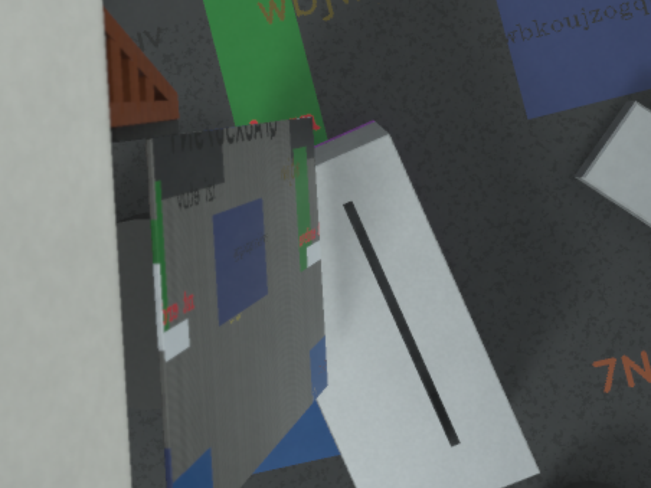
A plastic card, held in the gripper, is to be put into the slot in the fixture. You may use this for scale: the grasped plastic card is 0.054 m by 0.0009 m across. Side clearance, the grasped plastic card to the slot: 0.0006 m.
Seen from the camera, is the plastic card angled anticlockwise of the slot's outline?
No

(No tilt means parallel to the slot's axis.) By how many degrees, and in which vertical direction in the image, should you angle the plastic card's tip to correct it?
2° up

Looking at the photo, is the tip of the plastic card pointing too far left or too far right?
It's pointing too far right.

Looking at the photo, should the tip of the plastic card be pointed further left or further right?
It should be pointed further left.

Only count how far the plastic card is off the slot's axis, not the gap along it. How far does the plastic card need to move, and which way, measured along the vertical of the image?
16.2 mm toward the bottom

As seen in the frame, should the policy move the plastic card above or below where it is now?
Below

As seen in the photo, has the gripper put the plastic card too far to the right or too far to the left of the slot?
It has put it too far to the left.
